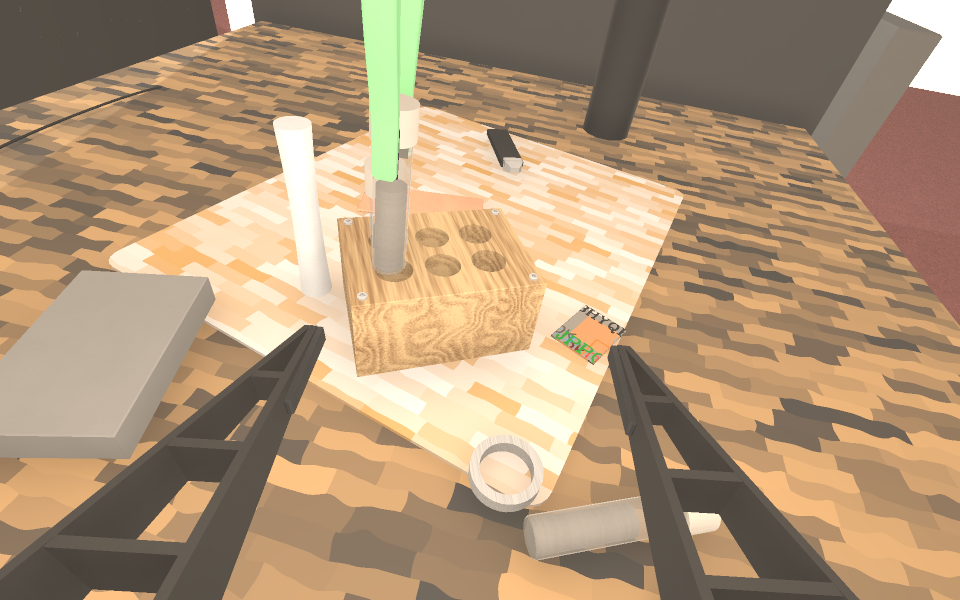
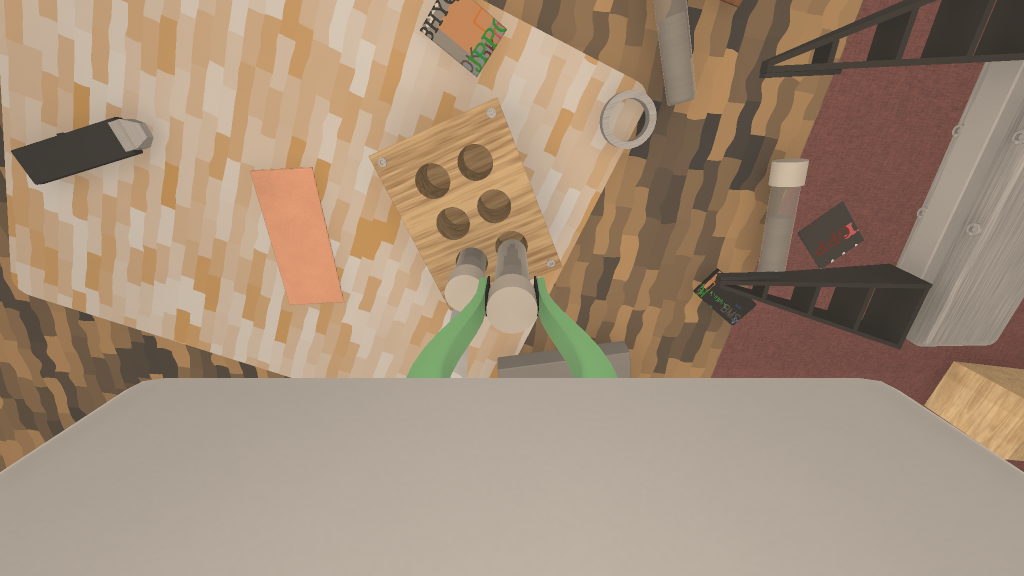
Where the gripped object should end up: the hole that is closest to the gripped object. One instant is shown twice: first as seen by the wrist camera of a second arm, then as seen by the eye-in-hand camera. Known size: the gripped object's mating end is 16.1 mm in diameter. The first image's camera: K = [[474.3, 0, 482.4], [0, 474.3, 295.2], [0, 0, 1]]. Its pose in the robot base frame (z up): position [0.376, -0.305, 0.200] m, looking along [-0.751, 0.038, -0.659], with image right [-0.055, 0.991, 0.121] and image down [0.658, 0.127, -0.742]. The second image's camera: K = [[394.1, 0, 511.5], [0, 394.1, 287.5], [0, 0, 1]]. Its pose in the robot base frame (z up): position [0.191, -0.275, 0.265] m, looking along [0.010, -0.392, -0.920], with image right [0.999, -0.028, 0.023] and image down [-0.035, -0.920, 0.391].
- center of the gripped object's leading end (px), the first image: (388, 266)
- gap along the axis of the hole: 2 mm
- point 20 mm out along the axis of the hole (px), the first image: (394, 236)
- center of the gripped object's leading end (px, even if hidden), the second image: (512, 252)
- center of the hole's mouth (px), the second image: (511, 246)
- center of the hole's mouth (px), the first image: (394, 269)
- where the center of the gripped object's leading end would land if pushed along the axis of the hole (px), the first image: (388, 269)
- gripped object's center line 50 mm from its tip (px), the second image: (512, 283)
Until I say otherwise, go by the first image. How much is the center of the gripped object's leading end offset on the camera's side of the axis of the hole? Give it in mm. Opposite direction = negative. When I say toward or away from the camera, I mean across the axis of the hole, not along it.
0
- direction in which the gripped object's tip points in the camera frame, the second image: [0.00, -0.36, 0.93]
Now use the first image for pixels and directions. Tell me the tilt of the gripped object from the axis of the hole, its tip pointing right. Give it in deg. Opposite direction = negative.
-2.3
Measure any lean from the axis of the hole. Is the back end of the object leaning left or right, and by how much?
Right, 2.3°
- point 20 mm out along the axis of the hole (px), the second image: (512, 258)
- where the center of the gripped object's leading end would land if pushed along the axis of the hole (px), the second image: (511, 251)
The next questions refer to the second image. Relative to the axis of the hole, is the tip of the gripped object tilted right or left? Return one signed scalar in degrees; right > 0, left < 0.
1.2
